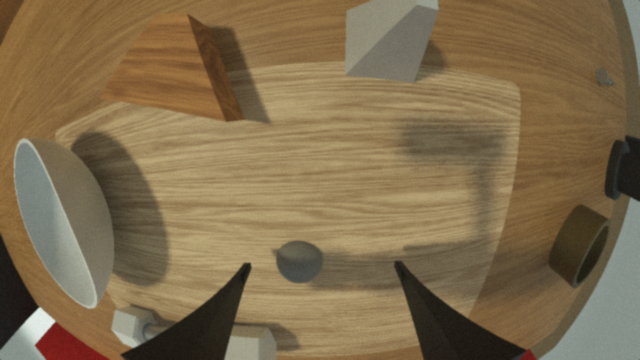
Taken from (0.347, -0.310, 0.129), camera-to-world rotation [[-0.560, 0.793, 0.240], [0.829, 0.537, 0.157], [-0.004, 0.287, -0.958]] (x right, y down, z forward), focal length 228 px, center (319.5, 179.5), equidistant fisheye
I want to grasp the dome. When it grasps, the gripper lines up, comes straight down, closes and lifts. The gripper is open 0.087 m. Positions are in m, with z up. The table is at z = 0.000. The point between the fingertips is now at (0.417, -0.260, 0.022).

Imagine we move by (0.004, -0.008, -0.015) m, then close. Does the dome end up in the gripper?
No

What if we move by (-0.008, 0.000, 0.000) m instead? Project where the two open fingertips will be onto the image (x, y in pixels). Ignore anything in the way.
(257, 256) and (403, 253)
